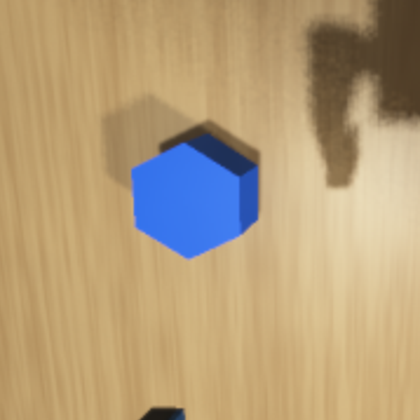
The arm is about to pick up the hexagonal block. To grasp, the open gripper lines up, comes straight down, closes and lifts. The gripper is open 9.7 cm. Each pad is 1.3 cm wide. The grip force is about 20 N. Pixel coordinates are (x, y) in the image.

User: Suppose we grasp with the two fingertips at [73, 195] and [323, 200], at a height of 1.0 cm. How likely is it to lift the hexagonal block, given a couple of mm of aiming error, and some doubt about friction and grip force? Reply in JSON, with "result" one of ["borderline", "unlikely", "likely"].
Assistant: {"result": "likely"}
